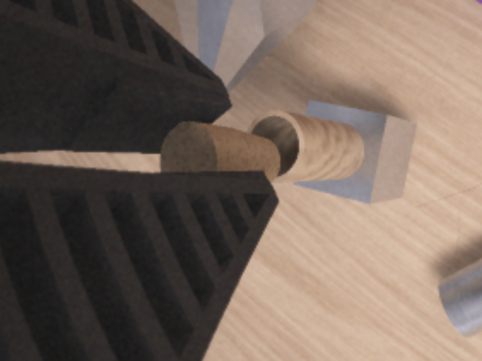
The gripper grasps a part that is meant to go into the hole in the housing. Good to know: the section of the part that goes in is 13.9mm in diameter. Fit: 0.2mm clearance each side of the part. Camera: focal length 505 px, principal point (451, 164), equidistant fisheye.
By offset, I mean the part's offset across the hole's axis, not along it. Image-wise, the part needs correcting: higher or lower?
Higher
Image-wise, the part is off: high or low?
Low
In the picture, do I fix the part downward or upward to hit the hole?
Fix it upward in the picture.
